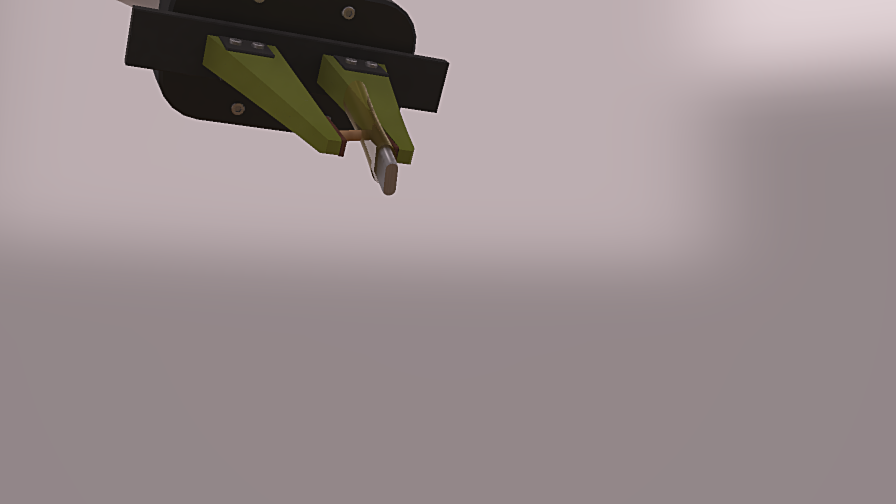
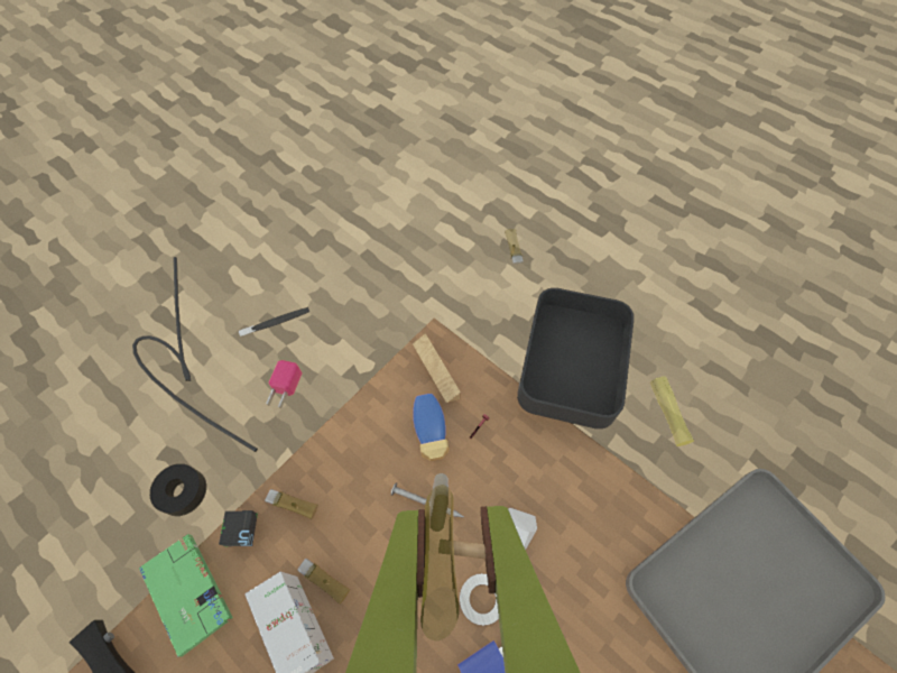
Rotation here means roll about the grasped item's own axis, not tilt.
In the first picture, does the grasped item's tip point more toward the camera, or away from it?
Toward
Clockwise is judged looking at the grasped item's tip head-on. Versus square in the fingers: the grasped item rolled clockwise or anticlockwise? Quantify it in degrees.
Anticlockwise, 12°
